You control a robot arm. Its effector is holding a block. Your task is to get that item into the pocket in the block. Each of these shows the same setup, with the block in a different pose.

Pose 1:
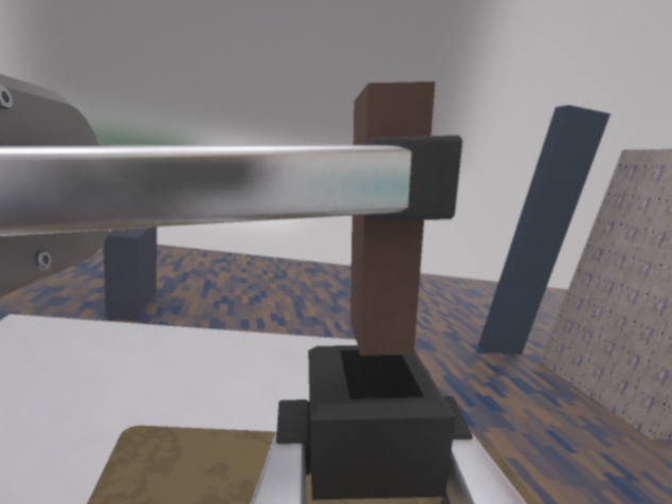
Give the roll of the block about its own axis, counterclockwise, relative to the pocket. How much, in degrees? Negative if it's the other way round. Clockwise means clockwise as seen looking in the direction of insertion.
0

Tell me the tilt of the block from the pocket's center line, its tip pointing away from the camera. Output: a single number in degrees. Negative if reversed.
0

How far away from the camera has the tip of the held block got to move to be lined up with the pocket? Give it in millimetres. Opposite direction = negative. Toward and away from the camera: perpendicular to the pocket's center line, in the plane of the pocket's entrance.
0

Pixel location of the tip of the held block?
(378,336)

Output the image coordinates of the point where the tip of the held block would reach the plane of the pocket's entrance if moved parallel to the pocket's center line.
(377,370)

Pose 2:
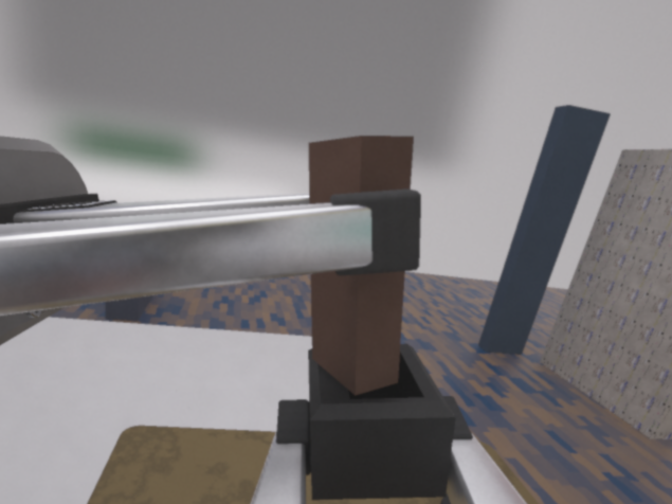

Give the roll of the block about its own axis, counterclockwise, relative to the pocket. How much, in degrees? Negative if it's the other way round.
26

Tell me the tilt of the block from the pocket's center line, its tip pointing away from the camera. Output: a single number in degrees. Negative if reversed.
0

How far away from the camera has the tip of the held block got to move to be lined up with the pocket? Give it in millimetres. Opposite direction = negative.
2

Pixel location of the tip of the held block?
(352,369)

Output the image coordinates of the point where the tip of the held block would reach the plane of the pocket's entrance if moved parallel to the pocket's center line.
(352,373)

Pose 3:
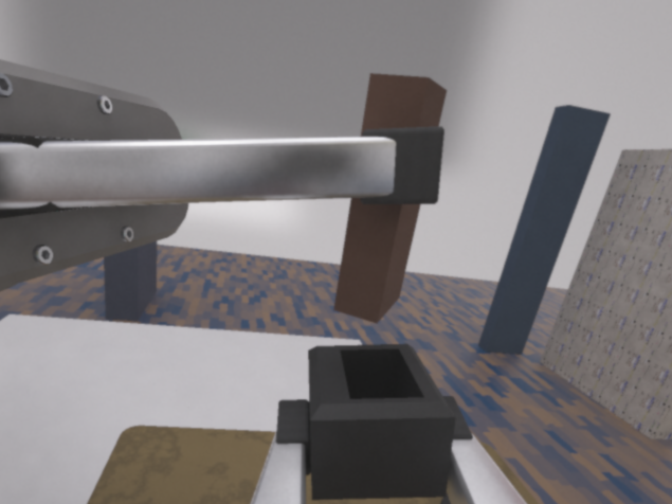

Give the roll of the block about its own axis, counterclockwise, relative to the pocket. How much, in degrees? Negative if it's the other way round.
-27

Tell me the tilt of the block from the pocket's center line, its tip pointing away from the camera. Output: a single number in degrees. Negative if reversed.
4

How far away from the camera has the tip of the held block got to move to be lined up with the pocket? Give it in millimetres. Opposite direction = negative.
-13

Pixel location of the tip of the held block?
(368,303)

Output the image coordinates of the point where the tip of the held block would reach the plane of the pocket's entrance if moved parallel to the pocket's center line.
(366,348)
